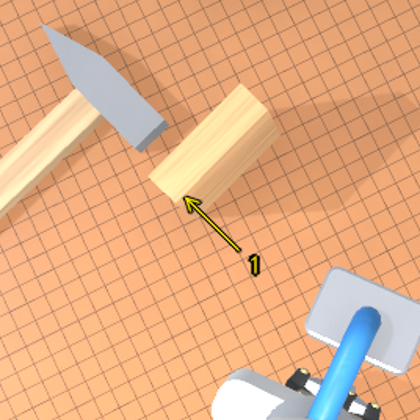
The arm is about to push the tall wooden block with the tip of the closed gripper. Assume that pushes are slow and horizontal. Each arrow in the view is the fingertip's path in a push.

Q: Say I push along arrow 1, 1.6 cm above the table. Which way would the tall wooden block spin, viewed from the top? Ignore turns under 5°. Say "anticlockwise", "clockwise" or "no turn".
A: clockwise
